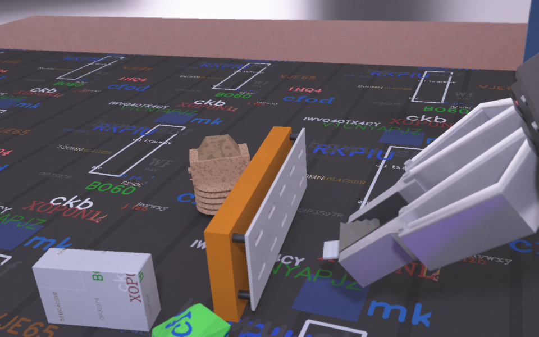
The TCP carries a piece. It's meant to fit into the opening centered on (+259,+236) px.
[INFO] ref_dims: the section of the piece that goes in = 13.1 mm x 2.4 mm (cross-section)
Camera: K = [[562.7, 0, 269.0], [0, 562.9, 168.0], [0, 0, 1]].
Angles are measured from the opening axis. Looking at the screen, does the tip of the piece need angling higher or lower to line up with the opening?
Higher
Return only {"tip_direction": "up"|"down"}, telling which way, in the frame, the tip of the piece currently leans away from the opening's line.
{"tip_direction": "down"}
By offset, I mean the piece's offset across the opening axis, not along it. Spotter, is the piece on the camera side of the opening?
No
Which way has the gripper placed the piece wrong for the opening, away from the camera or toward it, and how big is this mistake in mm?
Away from the camera, 7 mm.
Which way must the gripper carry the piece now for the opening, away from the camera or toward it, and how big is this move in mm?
Toward the camera, 7 mm.
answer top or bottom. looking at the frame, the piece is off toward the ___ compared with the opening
bottom
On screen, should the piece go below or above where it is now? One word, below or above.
above
